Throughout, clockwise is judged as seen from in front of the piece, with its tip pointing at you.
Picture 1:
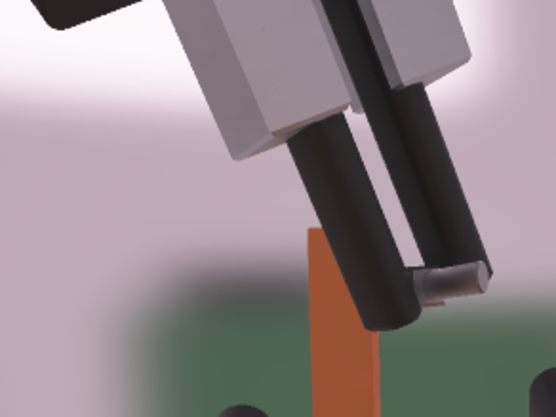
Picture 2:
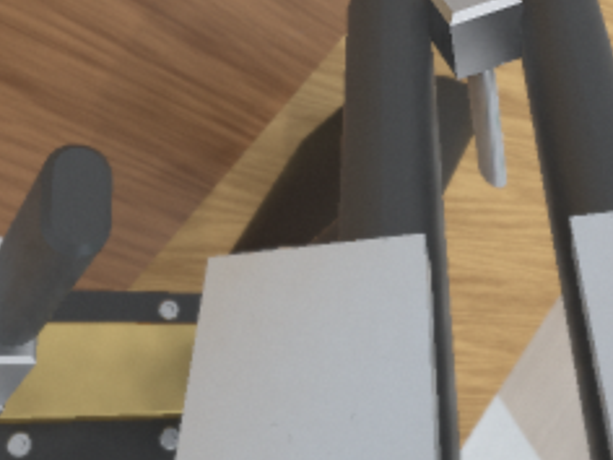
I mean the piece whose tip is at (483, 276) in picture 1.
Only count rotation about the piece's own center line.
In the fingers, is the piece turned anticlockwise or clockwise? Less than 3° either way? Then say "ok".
Clockwise
